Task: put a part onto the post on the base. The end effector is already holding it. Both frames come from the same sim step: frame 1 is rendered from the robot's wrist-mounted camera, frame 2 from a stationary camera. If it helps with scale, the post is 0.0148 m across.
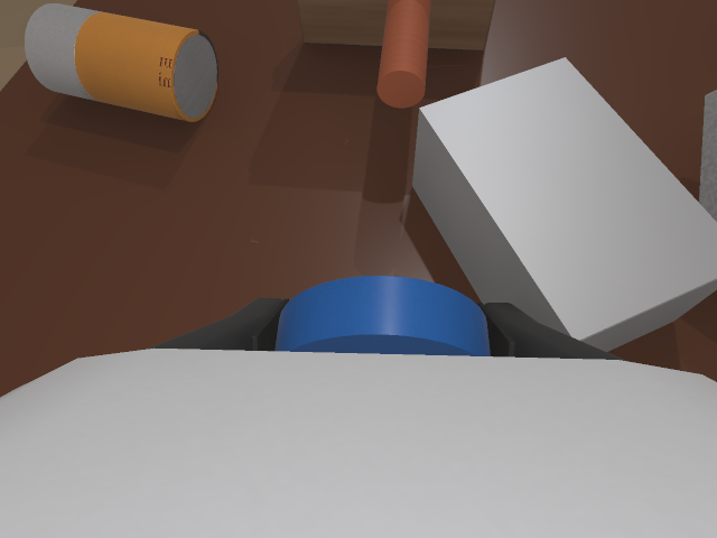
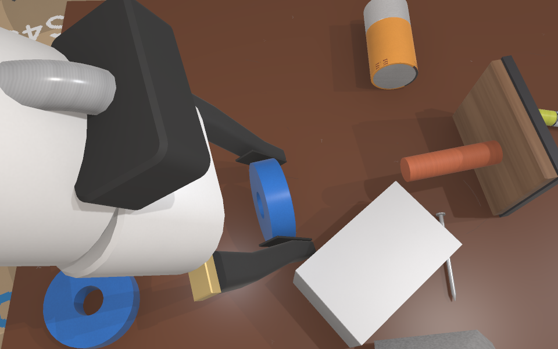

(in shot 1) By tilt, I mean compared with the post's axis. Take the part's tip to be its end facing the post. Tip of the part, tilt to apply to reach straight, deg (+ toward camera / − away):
5°

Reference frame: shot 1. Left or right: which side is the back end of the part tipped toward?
Right

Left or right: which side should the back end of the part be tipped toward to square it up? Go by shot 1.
Left

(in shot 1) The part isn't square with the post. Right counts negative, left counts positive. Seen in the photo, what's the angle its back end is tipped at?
-4°

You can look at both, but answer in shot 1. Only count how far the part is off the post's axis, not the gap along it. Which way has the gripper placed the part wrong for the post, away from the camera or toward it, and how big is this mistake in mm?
Away from the camera, 8.1 mm.

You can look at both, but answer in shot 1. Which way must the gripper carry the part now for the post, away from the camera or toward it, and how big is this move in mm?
Toward the camera, 8.1 mm.

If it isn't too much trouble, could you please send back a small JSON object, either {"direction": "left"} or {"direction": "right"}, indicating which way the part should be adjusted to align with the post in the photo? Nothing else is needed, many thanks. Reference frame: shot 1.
{"direction": "left"}
